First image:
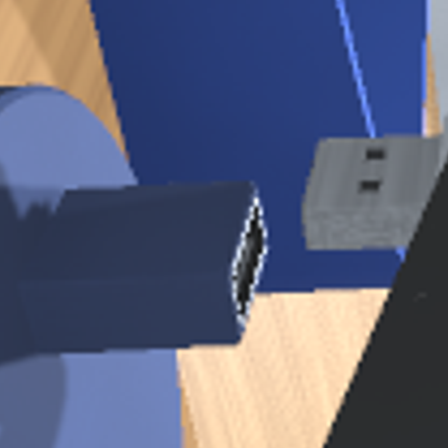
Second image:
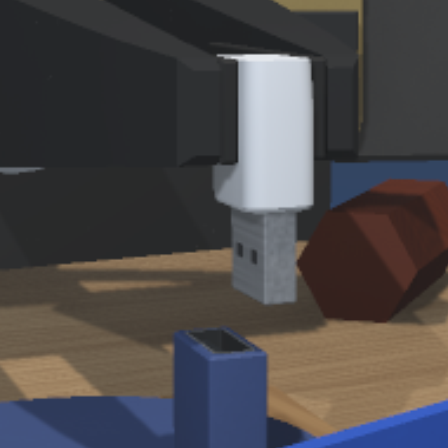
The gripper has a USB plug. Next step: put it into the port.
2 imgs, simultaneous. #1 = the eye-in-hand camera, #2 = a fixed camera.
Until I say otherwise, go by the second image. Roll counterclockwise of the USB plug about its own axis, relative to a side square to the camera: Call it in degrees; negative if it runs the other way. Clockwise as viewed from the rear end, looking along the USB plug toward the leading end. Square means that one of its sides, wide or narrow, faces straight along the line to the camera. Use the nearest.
21

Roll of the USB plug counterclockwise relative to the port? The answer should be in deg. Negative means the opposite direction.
1
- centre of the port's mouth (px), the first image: [249, 259]
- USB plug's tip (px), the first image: [312, 193]
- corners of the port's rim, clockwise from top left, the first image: [256, 200], [264, 243], [241, 323], [232, 278]
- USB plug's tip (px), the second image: [263, 295]
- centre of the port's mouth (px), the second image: [219, 340]
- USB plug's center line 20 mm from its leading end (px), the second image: [262, 142]
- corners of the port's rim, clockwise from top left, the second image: [186, 332], [221, 329], [253, 350], [216, 353]
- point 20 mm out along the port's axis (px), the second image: [219, 189]
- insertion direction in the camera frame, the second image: [-0.01, 0.99, 0.11]
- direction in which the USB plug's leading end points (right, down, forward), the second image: [0.00, 0.99, 0.11]
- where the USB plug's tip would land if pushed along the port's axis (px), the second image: [263, 341]
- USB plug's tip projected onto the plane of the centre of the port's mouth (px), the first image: [244, 196]
